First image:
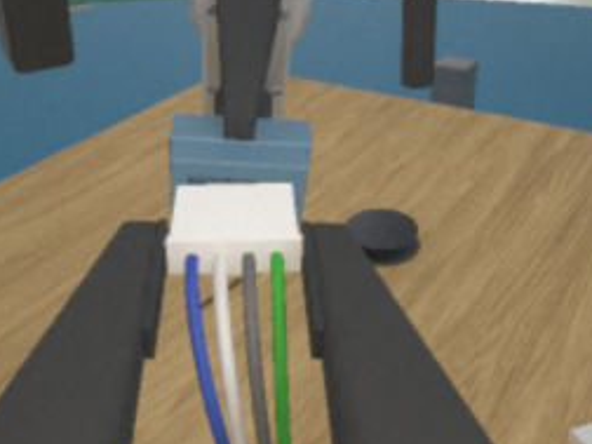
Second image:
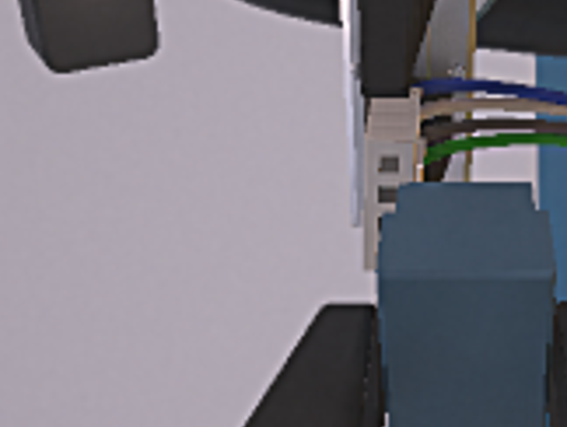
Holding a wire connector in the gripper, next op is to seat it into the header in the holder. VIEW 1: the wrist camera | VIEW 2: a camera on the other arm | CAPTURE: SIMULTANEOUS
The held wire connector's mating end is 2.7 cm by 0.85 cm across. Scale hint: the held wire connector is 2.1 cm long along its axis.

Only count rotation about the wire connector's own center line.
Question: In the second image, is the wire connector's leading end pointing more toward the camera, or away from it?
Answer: Toward
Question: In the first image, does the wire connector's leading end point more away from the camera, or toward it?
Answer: Away
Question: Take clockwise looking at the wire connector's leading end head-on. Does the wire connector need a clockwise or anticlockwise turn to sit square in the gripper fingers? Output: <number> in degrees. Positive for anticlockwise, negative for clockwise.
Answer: 2
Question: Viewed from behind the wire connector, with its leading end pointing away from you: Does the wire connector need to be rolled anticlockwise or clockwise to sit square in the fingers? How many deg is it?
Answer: 2° clockwise
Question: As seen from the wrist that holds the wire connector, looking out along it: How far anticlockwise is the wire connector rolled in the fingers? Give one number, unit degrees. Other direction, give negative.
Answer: 2
